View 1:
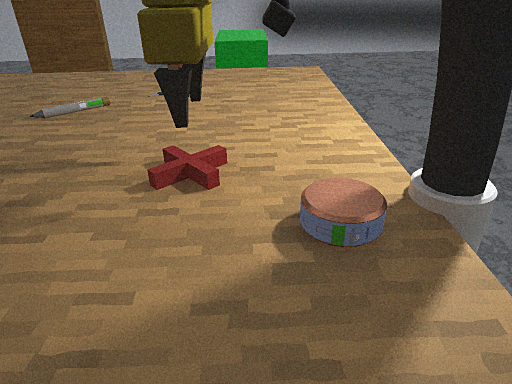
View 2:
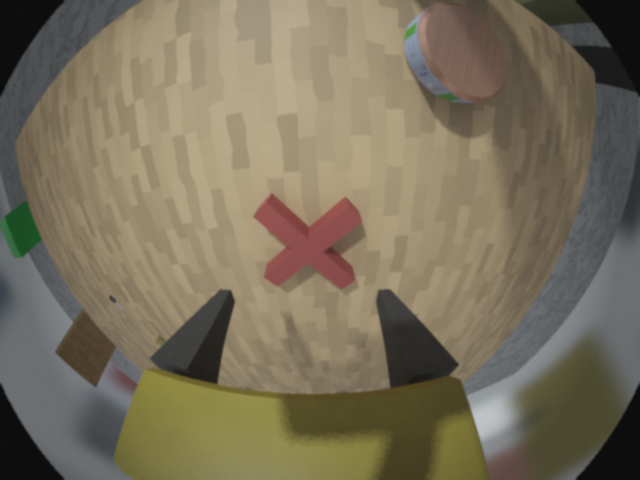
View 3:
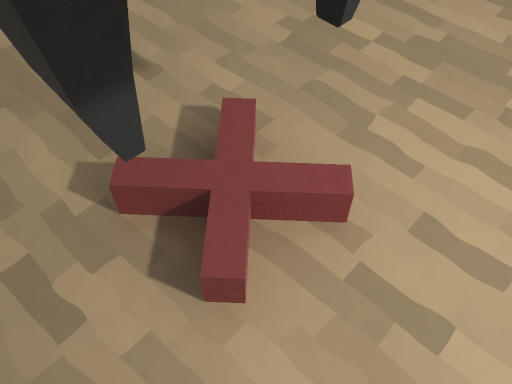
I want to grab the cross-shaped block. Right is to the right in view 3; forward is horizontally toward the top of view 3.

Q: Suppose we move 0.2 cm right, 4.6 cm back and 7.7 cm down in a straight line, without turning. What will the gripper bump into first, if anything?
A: The cross-shaped block
